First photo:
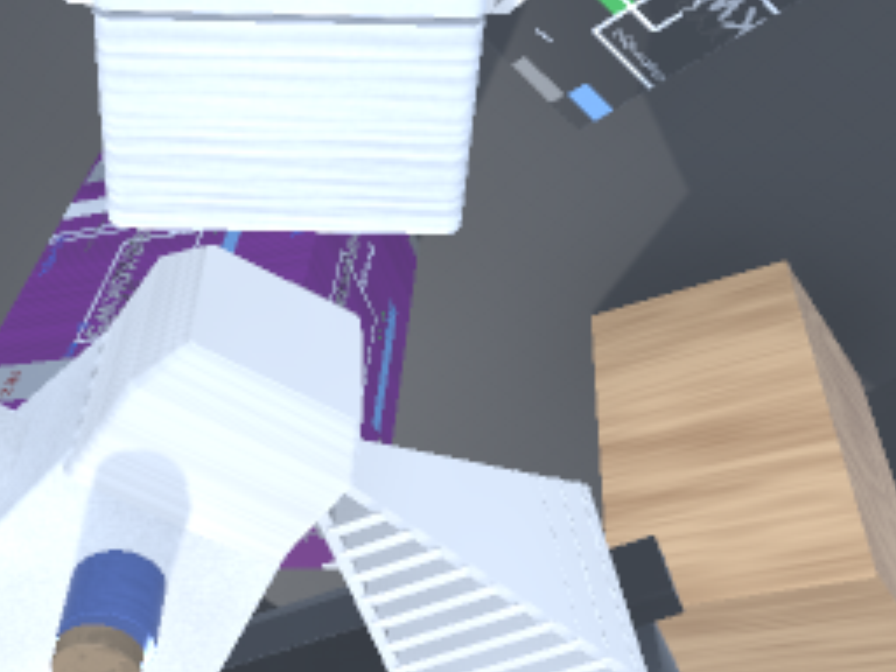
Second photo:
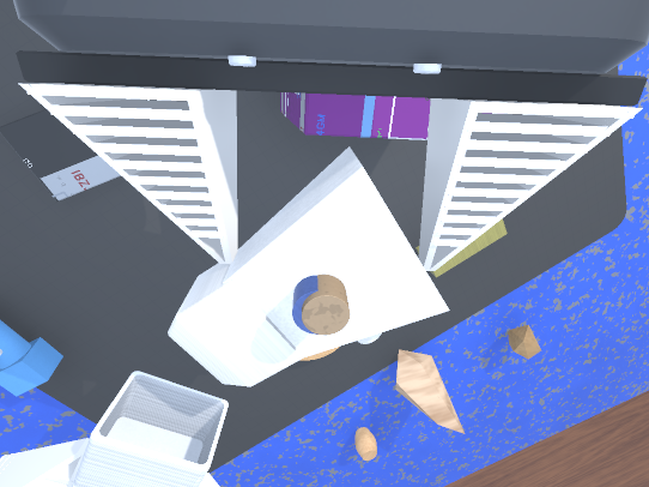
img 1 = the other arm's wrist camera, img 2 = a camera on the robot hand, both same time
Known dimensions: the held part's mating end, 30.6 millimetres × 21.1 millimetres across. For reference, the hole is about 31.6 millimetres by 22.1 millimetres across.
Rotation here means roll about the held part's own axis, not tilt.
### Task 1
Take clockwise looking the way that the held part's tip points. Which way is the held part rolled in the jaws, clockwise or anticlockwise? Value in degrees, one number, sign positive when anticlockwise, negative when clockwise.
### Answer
7
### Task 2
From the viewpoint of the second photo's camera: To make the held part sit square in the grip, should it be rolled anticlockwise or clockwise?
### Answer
Clockwise
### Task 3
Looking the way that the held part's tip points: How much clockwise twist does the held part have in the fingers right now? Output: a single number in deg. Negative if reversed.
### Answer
-7
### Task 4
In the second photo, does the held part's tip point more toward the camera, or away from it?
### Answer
Away
